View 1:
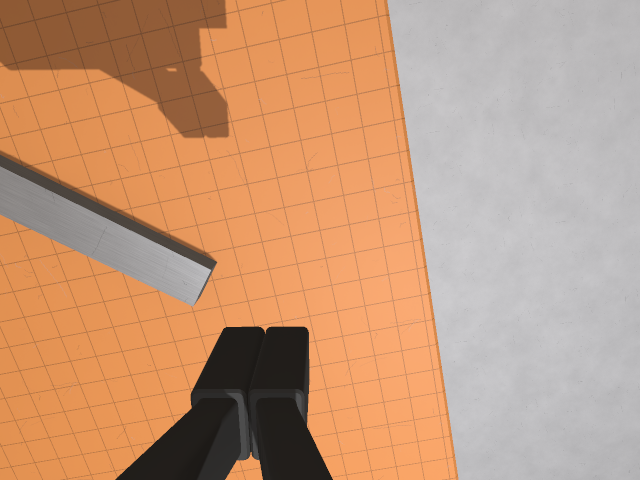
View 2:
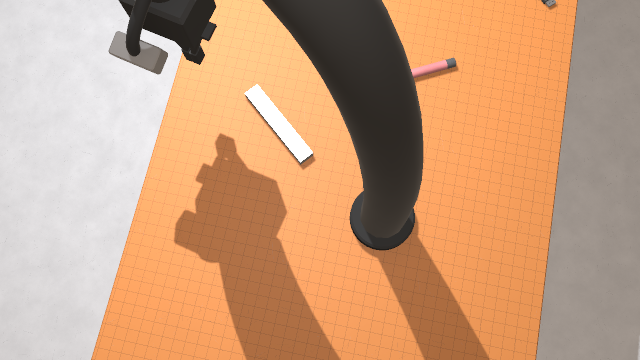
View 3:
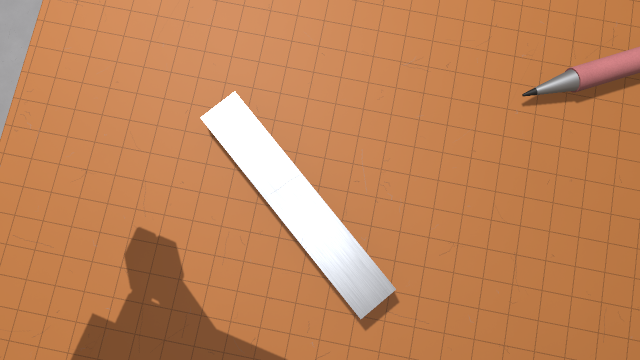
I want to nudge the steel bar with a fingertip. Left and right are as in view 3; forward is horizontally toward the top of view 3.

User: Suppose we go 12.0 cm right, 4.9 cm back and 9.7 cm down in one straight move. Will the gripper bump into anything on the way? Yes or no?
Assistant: No
